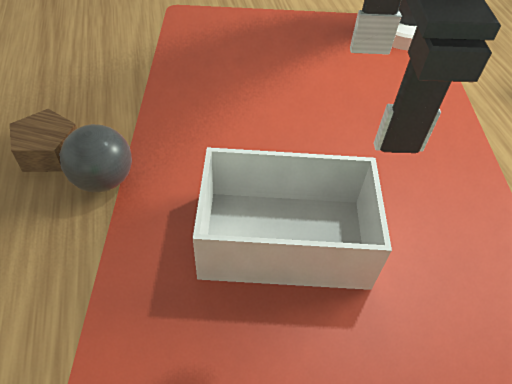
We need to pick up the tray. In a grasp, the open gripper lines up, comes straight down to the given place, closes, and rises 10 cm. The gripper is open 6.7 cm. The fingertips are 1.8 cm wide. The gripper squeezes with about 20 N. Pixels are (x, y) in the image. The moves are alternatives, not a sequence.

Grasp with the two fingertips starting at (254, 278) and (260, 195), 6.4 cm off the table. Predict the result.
The fingers miss it, and close on air.

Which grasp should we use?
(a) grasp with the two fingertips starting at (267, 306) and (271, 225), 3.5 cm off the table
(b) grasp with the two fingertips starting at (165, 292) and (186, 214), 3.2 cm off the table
(a)

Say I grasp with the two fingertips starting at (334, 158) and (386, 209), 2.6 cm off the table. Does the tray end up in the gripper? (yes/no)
no
